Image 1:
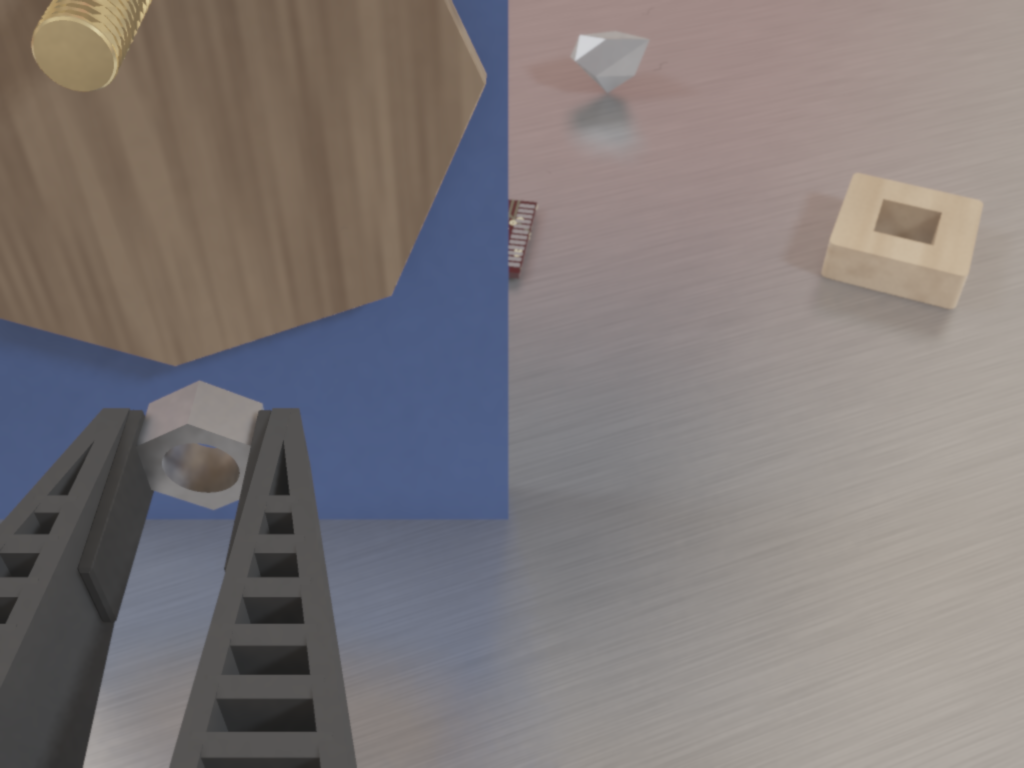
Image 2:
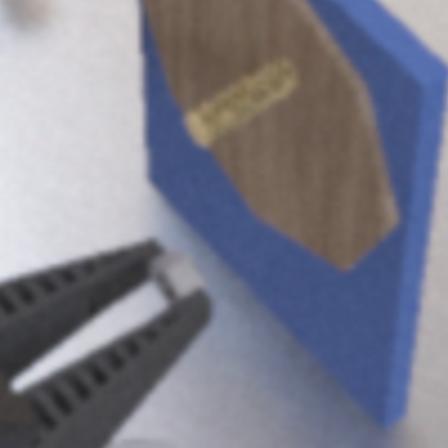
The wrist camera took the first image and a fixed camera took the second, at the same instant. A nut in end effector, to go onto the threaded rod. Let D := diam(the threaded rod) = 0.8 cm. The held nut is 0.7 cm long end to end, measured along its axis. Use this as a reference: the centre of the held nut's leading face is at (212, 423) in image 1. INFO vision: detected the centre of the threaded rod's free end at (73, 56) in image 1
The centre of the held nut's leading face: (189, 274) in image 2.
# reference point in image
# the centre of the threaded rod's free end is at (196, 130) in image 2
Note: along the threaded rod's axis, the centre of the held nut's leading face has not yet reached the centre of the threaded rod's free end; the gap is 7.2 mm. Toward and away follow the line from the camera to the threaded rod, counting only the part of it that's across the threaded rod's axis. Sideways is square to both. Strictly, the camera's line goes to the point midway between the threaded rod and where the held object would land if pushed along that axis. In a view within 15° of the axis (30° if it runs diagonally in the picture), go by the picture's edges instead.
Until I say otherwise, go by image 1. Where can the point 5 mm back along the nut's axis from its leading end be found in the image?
(204, 456)
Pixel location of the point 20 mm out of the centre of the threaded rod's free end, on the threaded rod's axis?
(4, 181)
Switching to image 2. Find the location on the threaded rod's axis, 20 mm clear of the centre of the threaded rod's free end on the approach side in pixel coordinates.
(124, 175)
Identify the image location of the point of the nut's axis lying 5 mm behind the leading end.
(173, 285)
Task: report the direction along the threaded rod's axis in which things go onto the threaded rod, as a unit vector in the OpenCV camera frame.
[0.79, -0.54, 0.29]
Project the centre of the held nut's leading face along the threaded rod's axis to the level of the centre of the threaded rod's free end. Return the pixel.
(214, 258)
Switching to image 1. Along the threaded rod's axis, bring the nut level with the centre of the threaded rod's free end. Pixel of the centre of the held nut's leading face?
(223, 379)
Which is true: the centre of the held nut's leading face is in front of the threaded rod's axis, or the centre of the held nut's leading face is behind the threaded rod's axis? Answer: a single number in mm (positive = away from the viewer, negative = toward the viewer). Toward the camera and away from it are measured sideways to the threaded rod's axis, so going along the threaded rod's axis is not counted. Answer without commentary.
35.1
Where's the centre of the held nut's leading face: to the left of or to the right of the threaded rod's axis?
Right
